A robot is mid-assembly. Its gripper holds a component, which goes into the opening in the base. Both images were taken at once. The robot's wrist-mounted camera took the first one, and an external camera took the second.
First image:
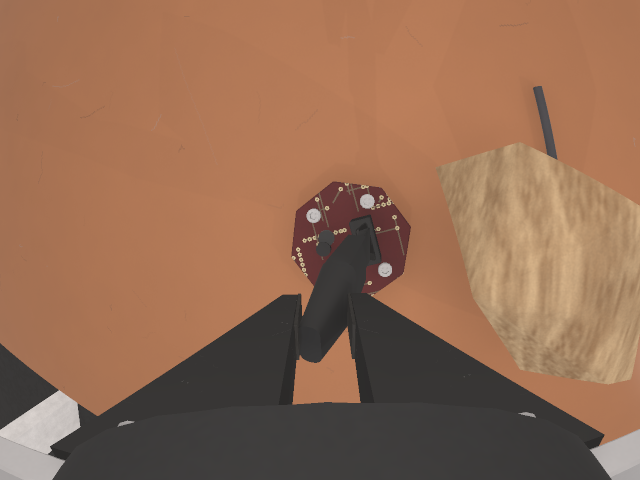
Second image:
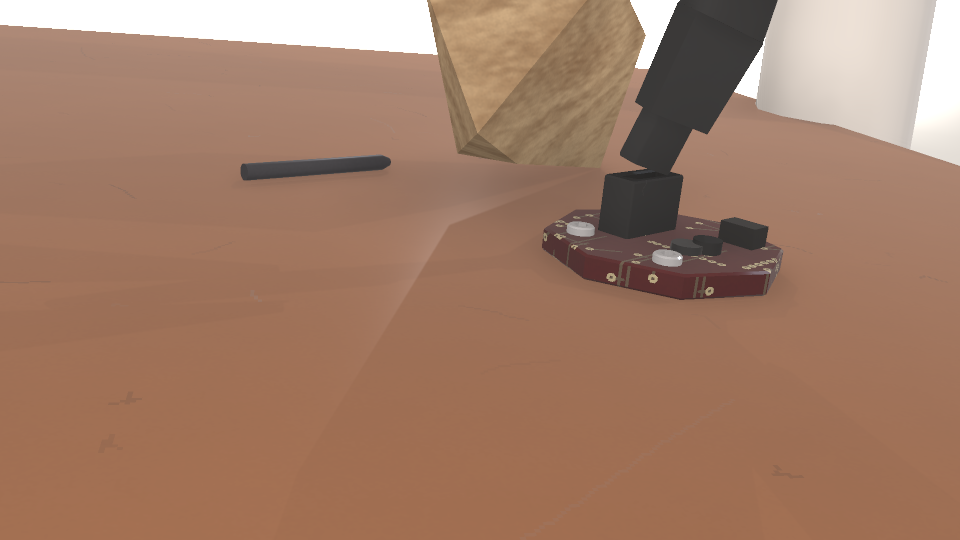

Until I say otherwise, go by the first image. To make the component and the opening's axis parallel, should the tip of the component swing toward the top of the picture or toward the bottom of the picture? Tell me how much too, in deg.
Down, 16 deg
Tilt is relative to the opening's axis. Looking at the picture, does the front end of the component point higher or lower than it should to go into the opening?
higher
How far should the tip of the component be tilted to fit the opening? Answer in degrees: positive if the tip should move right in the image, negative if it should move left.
-10°
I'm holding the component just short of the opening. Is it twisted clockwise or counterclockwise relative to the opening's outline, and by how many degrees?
Clockwise, 17 degrees.
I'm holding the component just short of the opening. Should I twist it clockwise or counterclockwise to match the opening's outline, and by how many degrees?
Counterclockwise, 17 degrees.
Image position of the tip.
[364, 243]
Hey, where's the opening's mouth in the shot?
[365, 242]
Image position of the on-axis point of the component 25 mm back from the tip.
[347, 276]
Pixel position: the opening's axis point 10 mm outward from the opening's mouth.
[363, 247]
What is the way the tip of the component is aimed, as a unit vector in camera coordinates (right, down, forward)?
[0.33, -0.42, 0.85]
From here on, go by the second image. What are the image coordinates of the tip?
[646, 166]
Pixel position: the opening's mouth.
[645, 174]
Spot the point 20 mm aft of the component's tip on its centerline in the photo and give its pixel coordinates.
[689, 83]
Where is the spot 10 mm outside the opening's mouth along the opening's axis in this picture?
[651, 129]
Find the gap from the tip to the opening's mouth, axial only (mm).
2 mm
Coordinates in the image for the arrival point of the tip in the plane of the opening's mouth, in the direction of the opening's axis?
[645, 174]
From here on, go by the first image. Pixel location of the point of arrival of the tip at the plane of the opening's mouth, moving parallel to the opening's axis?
[365, 242]
